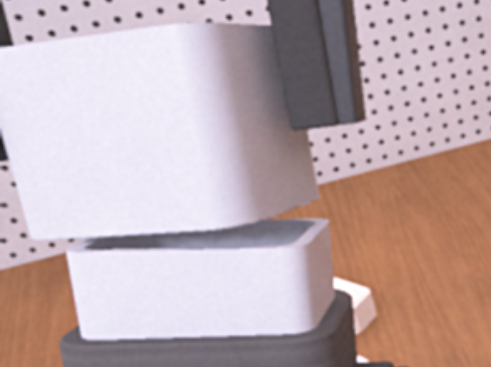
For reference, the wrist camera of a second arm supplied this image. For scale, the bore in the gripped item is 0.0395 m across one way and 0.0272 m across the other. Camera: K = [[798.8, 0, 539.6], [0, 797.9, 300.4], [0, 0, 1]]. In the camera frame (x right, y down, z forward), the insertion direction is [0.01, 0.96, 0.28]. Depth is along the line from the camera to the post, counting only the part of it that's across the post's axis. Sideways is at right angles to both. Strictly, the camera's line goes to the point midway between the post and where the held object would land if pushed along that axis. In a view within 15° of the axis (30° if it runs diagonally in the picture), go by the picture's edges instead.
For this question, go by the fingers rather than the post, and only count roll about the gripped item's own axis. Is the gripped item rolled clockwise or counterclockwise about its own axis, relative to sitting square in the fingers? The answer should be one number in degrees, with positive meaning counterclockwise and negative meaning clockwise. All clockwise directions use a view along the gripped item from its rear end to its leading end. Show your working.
Across its leading end, its midline runs from (83, 224) to (289, 210)
Square in the fingers, that would run from (59, 231) to (303, 204)
So it's rolled about 18° clockwise
Answer: -18
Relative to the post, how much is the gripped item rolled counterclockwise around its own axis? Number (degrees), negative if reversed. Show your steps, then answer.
Across its leading end, its midline runs from (83, 224) to (289, 210)
Matched to the post, that would run from (59, 231) to (303, 204)
So it's rolled about 18° clockwise
Answer: -18
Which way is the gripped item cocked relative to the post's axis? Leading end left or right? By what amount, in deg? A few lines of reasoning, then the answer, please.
Leading end at (182, 217)
20 mm back along its center line: (156, 100)
If it were straight, that would be at (166, 99)
The difference has a component of 10.9 px left
At about 6.55 px/mm, that's 10.9 / 6.55 = 1.7 mm
Its rear end leans asin(1.7 / 20) = 5° that way, so its leading end points right
Answer: 5° right
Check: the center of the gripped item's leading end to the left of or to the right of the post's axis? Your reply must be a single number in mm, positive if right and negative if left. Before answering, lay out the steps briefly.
Leading end at (182, 217), post at (208, 233)
Gap along the axis ≈ 2.2 mm
Pushed straight on, it lands at (184, 230)
Its miss has a component of 22.9 px left
Scale that way ≈ 6.25 px/mm
Offset = 22.9 / 6.25 = 3.7 mm
Answer: -3.7
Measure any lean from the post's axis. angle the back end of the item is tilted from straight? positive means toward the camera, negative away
-3°
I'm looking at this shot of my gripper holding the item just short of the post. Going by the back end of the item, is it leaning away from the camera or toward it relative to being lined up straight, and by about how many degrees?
Away from the camera, 3°
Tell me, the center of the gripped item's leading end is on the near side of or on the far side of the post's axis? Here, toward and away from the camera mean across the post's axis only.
far side
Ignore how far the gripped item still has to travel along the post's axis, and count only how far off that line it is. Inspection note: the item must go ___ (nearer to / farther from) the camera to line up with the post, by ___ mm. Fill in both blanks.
Nearer to, 5.2 mm
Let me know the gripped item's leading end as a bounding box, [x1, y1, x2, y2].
[14, 195, 331, 242]
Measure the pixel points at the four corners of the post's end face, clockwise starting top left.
(56, 253), (125, 222), (332, 218), (304, 247)
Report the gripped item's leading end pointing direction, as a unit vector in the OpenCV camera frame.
[0.10, 0.96, 0.27]
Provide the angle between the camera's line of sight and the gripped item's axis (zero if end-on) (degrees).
83
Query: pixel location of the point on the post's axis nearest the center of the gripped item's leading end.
(206, 221)
